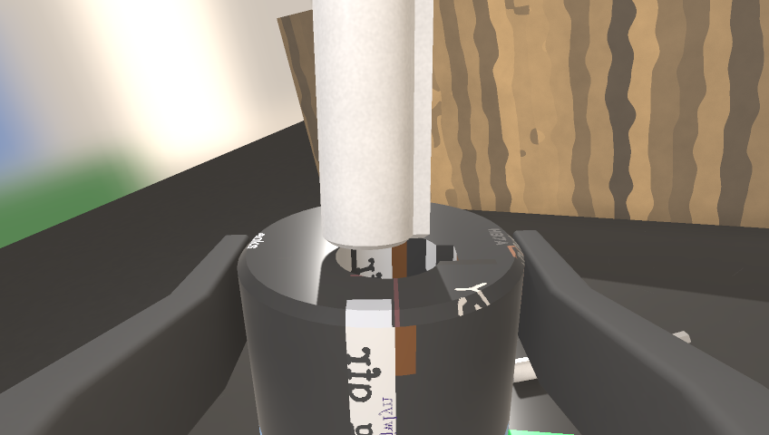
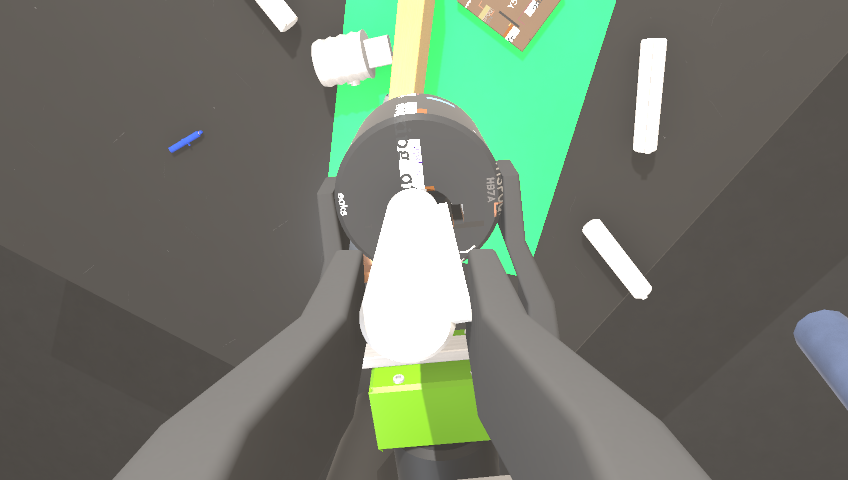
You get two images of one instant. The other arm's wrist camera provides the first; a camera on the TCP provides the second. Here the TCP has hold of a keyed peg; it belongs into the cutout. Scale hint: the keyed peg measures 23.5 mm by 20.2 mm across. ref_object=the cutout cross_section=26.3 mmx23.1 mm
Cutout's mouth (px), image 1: (388, 253)
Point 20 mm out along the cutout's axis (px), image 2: (426, 237)
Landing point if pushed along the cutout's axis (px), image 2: (413, 211)
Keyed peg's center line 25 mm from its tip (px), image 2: (412, 231)
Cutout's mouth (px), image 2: (425, 217)
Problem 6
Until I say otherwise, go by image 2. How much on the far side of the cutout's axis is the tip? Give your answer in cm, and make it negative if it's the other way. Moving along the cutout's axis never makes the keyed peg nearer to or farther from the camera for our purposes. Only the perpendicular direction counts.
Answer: -0.2
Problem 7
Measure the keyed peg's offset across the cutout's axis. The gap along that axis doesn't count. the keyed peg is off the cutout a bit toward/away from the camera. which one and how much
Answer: toward, 2 mm
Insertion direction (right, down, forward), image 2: [-0.01, -0.39, 0.92]
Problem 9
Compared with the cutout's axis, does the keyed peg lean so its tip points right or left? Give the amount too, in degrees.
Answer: Right, 0.1°
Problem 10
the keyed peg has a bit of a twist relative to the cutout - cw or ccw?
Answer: ccw
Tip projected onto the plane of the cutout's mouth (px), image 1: (368, 248)
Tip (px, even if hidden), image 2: (412, 214)
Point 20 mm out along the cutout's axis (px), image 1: (387, 164)
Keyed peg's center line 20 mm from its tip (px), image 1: (366, 146)
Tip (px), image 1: (368, 237)
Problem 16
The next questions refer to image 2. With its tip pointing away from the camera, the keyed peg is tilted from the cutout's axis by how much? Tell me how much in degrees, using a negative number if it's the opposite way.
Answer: +6.4
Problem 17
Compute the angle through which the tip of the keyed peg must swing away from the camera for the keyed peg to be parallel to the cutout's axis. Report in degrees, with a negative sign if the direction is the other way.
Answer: -6.4
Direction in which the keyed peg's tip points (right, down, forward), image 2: [-0.01, -0.28, 0.96]
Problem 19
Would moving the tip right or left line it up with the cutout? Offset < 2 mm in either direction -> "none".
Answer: Right
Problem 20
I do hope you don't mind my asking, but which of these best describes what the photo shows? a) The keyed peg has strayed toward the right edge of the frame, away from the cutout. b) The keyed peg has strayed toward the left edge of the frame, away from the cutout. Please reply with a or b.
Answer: b
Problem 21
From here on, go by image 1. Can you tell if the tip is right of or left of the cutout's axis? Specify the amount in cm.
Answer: Left, 0.4 cm
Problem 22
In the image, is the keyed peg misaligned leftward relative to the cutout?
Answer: Yes
